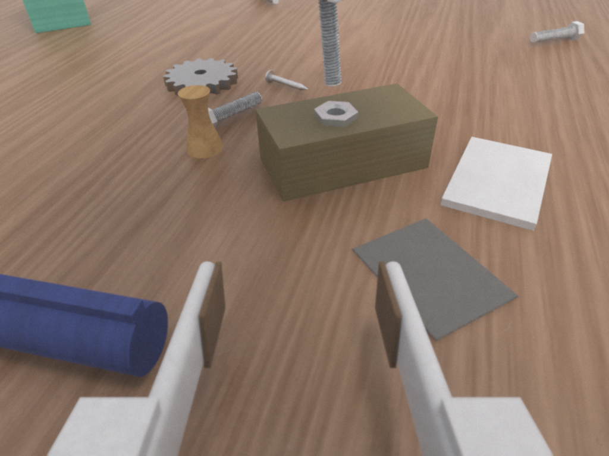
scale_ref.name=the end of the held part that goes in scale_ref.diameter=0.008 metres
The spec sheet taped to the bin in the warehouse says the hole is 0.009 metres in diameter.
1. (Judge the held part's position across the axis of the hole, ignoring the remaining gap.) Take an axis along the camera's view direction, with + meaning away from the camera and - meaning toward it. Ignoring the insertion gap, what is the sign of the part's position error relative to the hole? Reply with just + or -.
-
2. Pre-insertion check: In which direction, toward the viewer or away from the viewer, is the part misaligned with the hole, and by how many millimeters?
Toward the viewer, 4.0 mm
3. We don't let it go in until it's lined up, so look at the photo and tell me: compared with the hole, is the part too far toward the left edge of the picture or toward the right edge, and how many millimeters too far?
Toward the left edge, 1.7 mm
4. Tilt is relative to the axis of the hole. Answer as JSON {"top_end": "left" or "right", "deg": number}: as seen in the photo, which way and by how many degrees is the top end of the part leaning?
{"top_end": "left", "deg": 5}
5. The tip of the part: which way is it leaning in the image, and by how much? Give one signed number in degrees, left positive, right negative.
-5°
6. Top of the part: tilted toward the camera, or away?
Away
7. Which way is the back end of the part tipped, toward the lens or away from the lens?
Away from the lens
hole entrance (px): x=336, y=109
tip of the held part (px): x=333, y=83
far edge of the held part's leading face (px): x=333, y=80
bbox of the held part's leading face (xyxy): [324, 80, 341, 86]
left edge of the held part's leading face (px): x=324, y=83
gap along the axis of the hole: 15.2 mm
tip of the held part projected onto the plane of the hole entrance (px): x=332, y=113
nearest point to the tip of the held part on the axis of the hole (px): x=336, y=79
